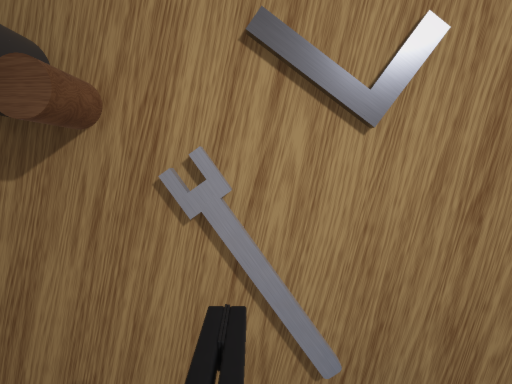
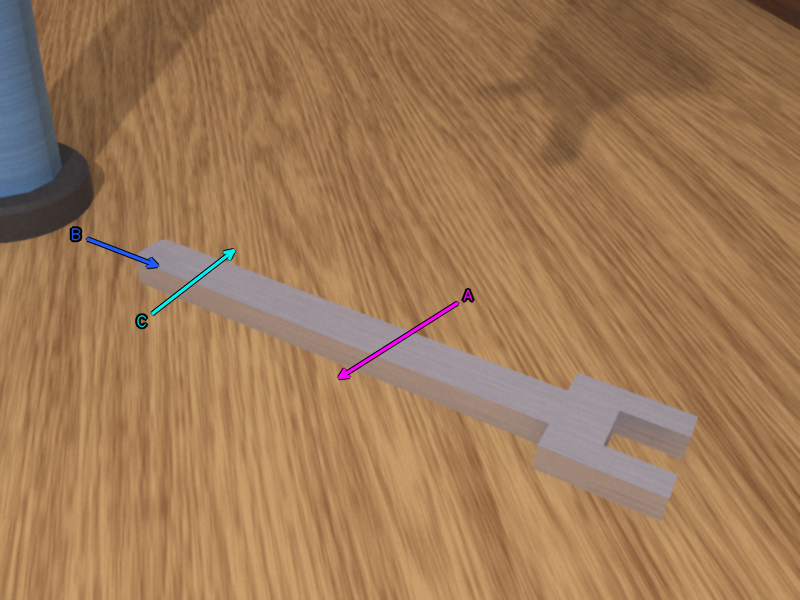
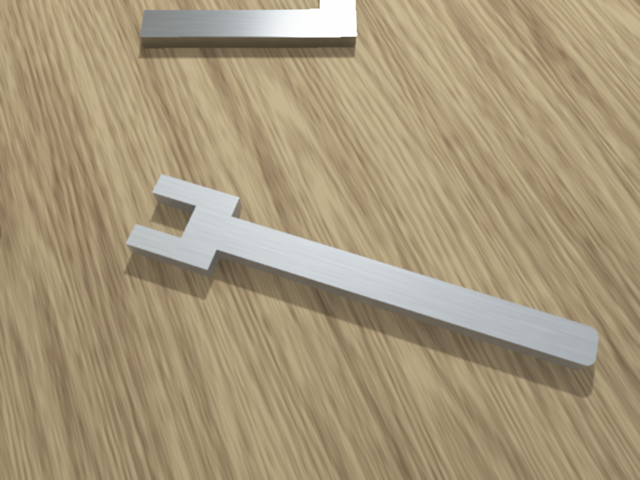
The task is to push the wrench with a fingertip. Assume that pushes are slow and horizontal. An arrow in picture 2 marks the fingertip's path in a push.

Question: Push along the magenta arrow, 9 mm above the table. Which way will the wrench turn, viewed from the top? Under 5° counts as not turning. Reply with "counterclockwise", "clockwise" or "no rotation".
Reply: counterclockwise

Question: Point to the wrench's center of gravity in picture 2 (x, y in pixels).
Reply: (405, 359)
